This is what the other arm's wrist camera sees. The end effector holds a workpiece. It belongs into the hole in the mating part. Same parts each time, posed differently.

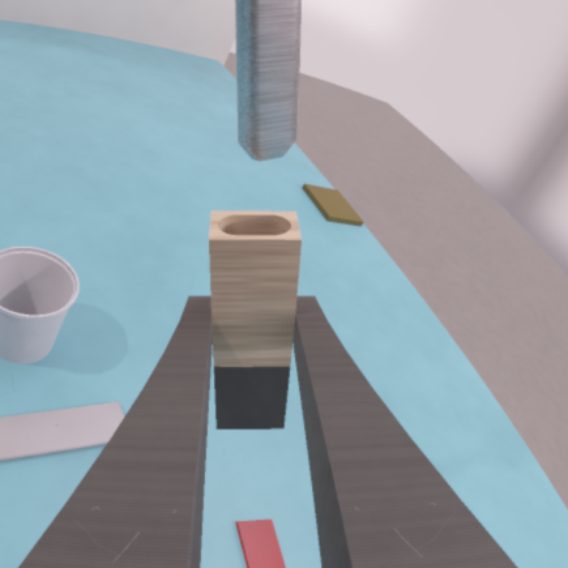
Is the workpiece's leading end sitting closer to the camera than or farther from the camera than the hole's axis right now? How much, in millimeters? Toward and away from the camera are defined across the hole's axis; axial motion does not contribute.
13.3 mm farther
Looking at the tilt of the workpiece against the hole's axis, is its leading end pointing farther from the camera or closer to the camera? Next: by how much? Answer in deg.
5° farther
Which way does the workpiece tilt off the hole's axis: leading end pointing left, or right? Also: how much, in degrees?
1° right
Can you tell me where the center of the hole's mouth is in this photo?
[254, 224]
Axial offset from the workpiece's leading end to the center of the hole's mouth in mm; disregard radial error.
10.8 mm

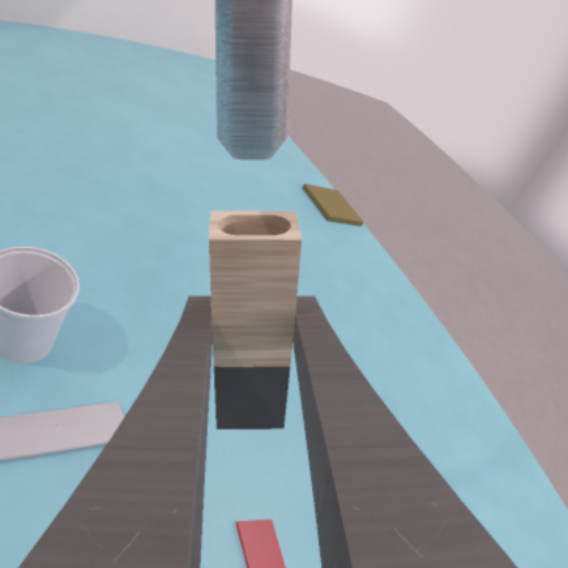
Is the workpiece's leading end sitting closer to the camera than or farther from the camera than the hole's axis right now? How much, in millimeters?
0.1 mm closer
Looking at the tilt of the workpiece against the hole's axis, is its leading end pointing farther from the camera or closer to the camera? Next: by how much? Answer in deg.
0°
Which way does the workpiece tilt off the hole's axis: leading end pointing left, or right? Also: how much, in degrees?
0°
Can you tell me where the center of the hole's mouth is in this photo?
[254, 224]
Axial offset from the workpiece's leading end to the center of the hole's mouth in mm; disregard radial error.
15.9 mm

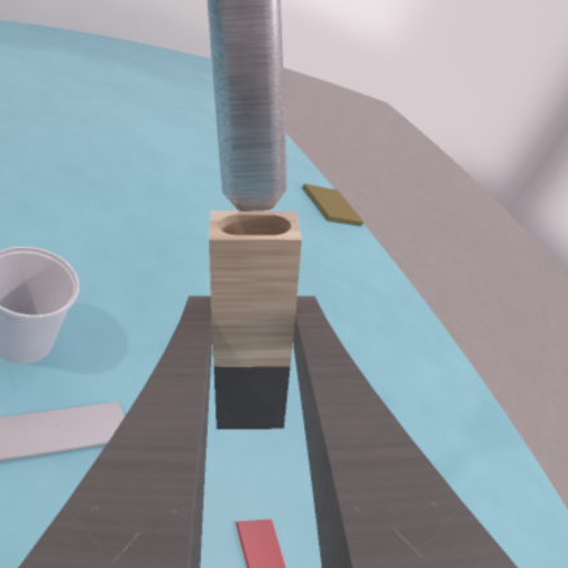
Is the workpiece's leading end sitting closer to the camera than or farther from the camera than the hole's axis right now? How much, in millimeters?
2.1 mm farther
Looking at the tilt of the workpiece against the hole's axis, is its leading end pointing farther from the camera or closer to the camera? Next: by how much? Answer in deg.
4° closer
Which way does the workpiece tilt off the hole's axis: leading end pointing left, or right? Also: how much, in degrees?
4° right
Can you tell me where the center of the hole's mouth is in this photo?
[254, 224]
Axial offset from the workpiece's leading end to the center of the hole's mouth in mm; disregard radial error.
3.2 mm

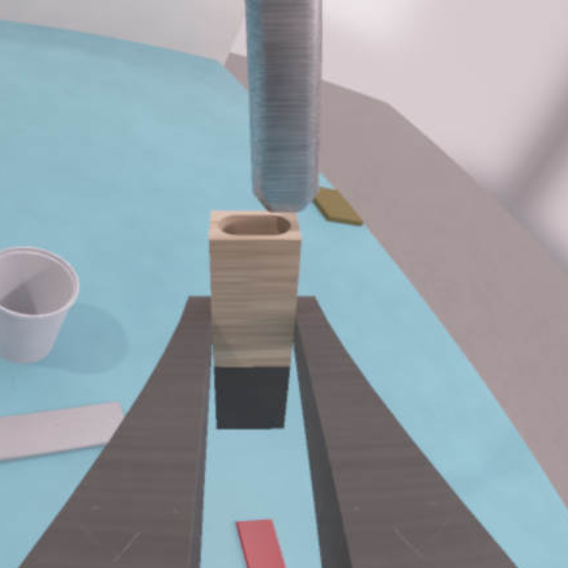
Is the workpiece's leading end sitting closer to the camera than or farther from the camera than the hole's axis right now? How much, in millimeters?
0.5 mm closer
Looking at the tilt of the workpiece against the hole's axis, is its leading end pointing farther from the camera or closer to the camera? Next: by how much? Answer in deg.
1° farther
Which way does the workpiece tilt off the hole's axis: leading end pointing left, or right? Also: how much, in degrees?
3° right
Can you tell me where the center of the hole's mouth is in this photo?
[254, 224]
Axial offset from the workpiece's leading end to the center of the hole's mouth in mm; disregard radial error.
4.6 mm

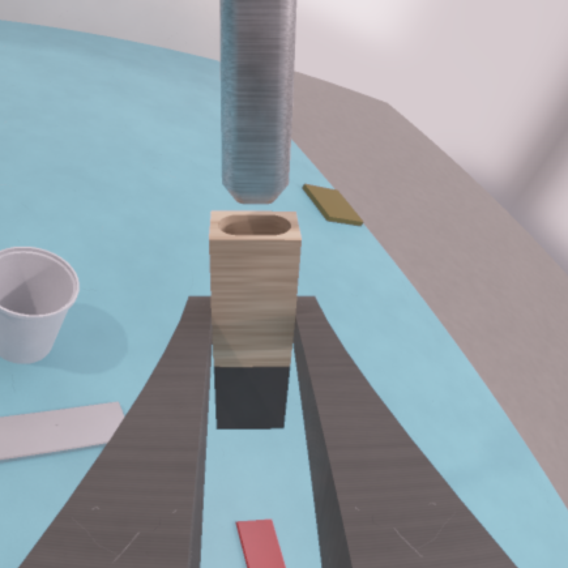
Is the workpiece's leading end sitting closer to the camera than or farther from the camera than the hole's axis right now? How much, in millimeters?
0.0 mm
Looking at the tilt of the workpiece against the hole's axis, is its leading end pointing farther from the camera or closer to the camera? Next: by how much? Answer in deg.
0°
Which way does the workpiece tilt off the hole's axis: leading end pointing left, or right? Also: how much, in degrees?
0°
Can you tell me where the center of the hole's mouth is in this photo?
[254, 224]
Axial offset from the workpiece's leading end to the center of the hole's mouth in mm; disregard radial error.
6.0 mm

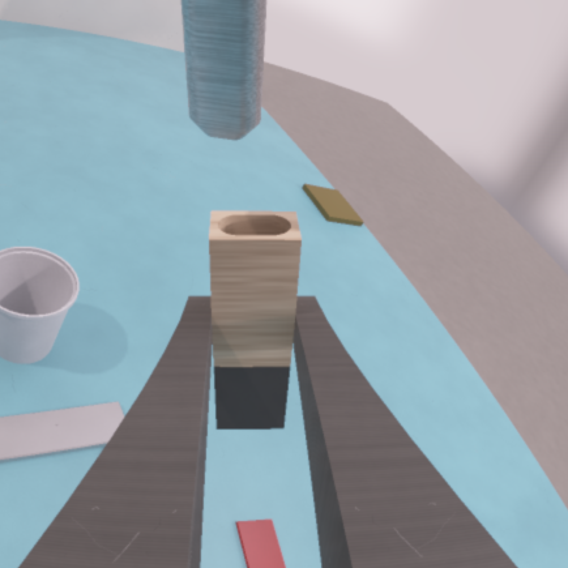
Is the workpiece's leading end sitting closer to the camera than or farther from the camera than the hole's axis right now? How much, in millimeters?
0.3 mm closer
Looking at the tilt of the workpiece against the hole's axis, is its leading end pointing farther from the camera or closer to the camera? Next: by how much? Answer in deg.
22° farther
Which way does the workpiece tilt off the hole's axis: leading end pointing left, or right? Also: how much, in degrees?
1° left
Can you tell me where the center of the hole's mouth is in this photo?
[254, 224]
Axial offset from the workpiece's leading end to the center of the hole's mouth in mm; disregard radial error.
21.1 mm

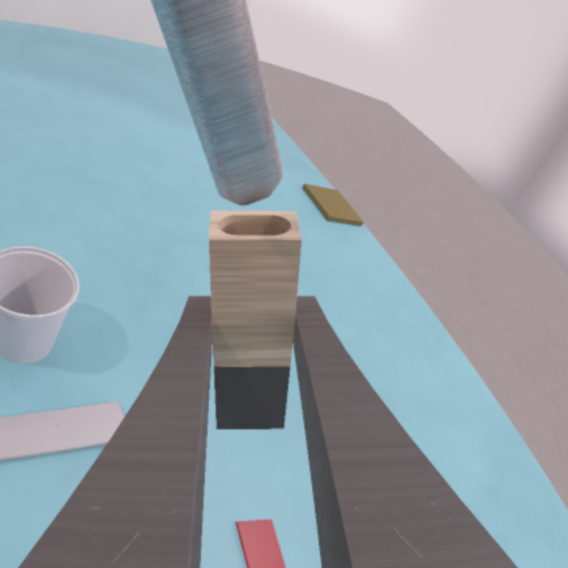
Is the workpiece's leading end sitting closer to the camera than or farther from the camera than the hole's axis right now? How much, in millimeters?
0.5 mm closer
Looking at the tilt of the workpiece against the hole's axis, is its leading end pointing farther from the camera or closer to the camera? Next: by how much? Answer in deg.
21° farther
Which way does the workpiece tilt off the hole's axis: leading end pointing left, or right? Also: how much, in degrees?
11° right
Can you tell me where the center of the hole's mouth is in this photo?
[254, 224]
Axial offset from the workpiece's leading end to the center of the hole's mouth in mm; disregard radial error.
7.4 mm

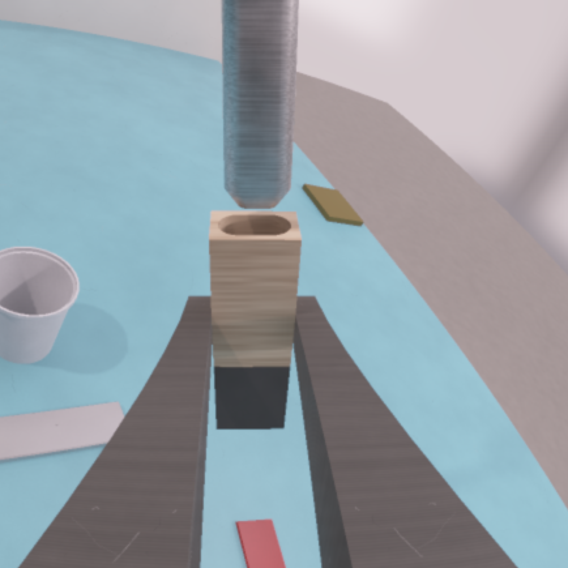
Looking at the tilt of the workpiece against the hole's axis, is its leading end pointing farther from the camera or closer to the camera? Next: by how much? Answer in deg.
0°
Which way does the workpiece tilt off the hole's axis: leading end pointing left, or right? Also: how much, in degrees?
0°
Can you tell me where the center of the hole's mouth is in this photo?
[254, 224]
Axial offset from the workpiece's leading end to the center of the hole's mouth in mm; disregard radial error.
5.0 mm
